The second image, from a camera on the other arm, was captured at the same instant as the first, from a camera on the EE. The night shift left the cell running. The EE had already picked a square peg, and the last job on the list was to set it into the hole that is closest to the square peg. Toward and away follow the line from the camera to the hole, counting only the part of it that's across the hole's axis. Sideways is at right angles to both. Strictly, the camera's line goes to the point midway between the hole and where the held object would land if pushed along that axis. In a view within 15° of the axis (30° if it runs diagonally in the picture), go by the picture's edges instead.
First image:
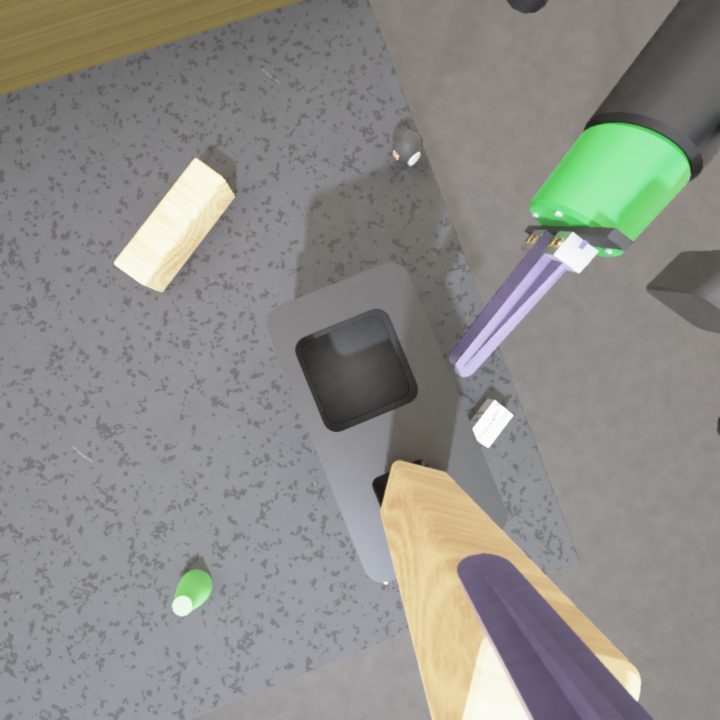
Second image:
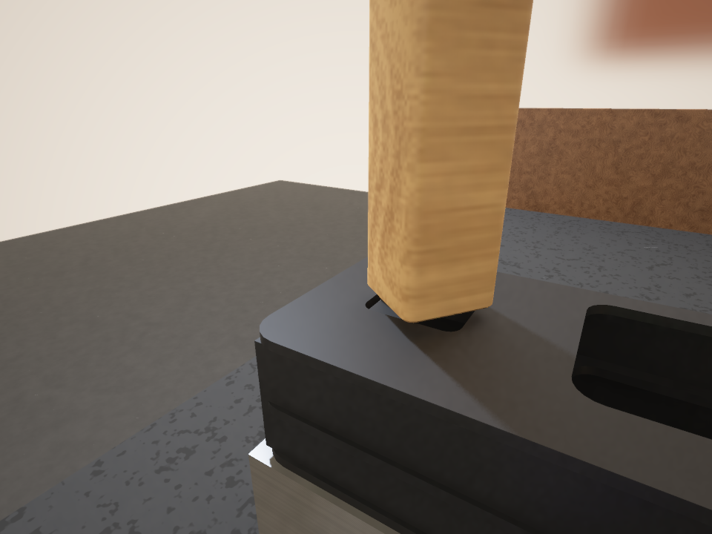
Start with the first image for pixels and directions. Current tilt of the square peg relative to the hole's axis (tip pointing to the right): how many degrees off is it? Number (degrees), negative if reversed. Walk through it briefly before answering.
Tip at (414, 494)
50 mm back along its center line: (434, 530)
If it were straight, that would be at (434, 530)
The difference has a component of 0.0 px to the right
At about 1.82 px/mm, that's 0.0 / 1.82 = 0.0 mm
Its back end leans asin(0.0 / 50) = 0° that way
Answer: 0

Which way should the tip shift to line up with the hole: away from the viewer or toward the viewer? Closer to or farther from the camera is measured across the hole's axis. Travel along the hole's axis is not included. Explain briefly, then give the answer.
The first image: tip at (414, 494), hole at (408, 496)
The second image: tip at (426, 294), hole at (426, 299)
Let g be the gap along the axis, d the offset away from the first image's camera, and s the offset to the right in the first image
s ≈ 4.5 mm
In the first image it looks 0.7 mm out along the axis: 0.41 g + 0.91 d - 0.02 s = 0.7
In the second image it looks 2.2 mm out along the axis: 0.9 g + 0.12 d - 0.43 s = 2.2
Solving: g = 4.8 mm, d = -1.3 mm
Answer: Away

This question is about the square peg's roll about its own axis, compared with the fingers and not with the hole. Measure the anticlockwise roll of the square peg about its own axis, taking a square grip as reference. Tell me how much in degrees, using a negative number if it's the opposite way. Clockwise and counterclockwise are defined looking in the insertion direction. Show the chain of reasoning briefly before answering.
Across its tip, its midline runs from (387, 487) to (441, 501)
Square in the fingers, that would run from (387, 499) to (441, 489)
So it's rolled about 25° clockwise
Answer: -25
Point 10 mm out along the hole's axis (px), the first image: (411, 502)
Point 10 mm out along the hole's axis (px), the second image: (427, 279)
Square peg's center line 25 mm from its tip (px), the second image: (430, 239)
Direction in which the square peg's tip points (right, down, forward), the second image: [0.00, 0.93, 0.38]
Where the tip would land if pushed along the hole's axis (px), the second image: (426, 304)
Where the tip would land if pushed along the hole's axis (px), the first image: (413, 491)

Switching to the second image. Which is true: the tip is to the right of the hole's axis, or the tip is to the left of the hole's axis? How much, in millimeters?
0.0 mm
